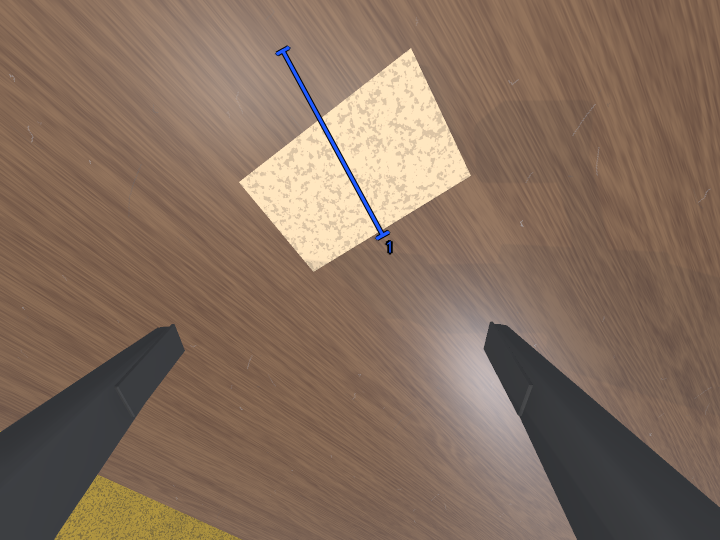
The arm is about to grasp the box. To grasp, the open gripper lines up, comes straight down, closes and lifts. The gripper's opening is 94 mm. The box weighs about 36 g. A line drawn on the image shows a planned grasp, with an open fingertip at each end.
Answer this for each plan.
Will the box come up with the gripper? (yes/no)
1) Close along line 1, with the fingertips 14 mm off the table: yes
